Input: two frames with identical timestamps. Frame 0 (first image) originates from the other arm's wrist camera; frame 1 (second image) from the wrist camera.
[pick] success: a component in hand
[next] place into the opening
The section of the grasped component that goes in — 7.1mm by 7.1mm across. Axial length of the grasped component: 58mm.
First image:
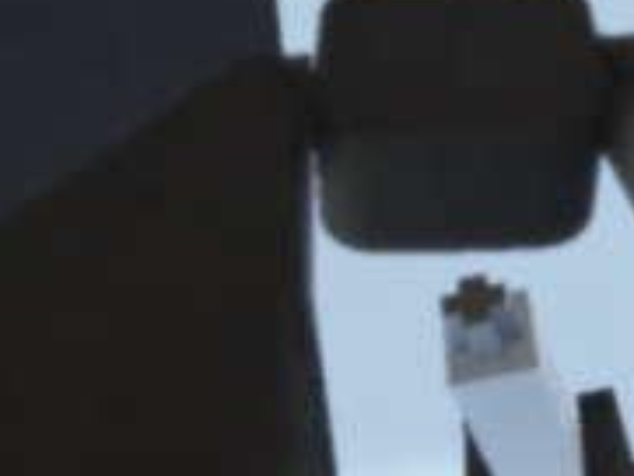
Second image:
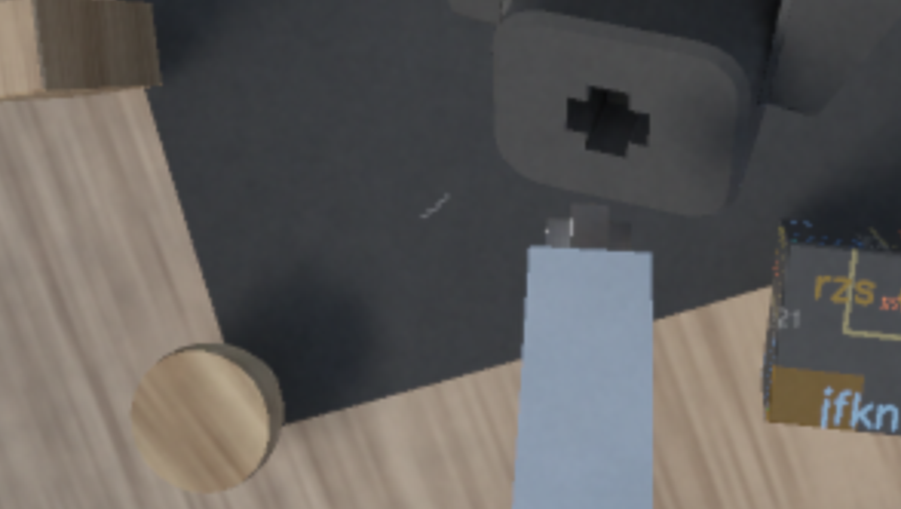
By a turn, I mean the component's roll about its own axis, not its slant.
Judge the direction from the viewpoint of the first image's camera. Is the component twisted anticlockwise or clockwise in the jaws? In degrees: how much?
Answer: Anticlockwise, 3°

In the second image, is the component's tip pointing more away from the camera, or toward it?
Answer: Away
